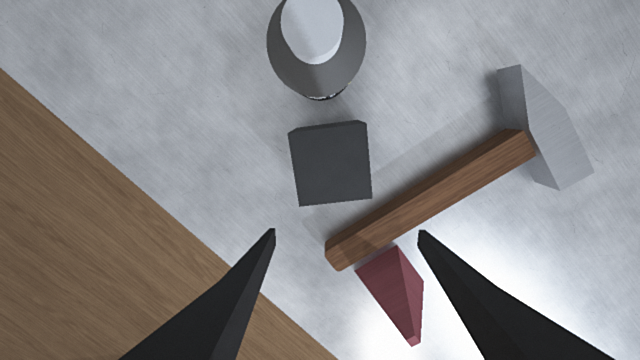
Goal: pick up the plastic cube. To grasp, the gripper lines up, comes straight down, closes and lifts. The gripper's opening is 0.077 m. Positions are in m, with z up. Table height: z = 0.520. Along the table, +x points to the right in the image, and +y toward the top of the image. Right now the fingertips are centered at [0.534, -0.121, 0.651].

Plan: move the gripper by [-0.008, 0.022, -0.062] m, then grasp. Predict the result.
The fingers miss it, and close on air.

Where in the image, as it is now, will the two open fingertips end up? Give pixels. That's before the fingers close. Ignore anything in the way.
[280, 170] and [382, 170]

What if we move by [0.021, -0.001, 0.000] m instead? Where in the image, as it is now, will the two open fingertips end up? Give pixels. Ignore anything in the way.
[314, 238] and [457, 240]

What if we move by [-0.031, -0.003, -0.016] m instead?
[230, 226] and [356, 227]

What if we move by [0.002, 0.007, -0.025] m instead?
[286, 207] and [409, 208]

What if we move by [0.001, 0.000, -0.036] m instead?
[288, 210] and [401, 211]
